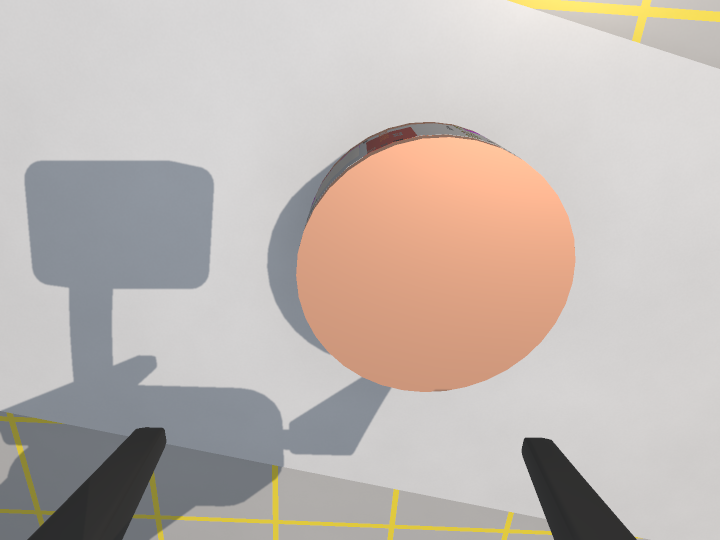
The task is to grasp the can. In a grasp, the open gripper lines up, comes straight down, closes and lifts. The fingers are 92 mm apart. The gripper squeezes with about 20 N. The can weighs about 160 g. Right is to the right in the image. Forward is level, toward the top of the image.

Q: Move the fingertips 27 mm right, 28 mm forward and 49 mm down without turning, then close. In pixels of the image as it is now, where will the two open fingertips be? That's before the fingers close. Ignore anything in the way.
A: (290, 261) and (568, 270)

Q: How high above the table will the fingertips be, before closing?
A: 23 mm

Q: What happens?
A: It's held firmly, and lifts cleanly.
